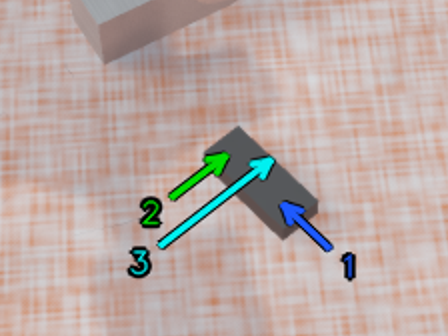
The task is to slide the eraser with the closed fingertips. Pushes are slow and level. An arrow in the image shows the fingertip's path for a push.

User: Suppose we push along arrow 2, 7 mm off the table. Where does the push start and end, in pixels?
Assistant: From (172, 196) to (225, 156)

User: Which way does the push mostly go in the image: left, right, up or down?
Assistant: right

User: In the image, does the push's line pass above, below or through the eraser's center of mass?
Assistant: Above it

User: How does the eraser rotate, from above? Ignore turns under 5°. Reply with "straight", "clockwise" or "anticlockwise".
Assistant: clockwise
